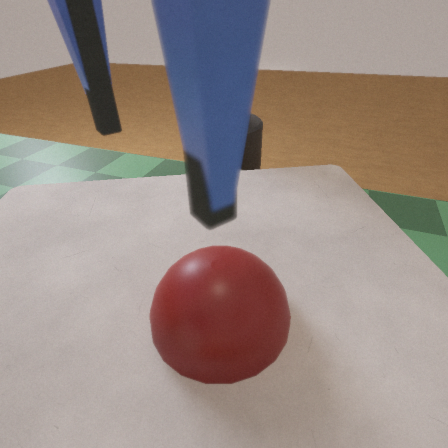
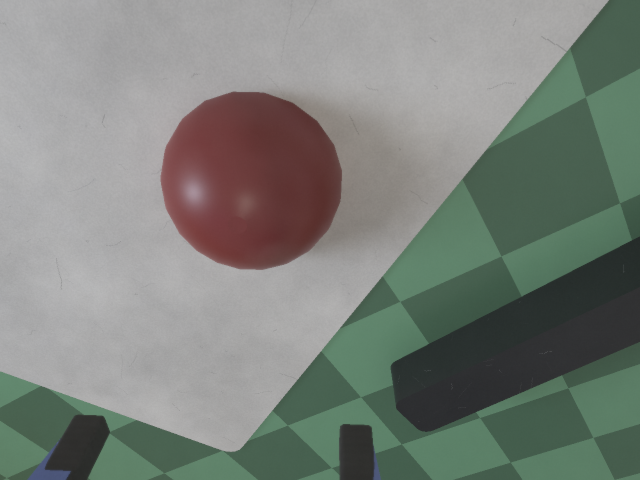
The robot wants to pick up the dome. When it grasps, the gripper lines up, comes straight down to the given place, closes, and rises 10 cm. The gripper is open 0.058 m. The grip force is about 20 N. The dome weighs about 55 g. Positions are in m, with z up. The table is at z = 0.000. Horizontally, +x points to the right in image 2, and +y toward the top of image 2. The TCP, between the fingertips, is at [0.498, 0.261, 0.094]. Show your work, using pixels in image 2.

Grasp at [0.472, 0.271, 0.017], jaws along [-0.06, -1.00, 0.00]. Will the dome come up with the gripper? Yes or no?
Open fingertips: [202, 294] and [188, 165]
Their height above the table: 0.017 m
Way in: a finger hits the dome at [187, 175].
Answer: No
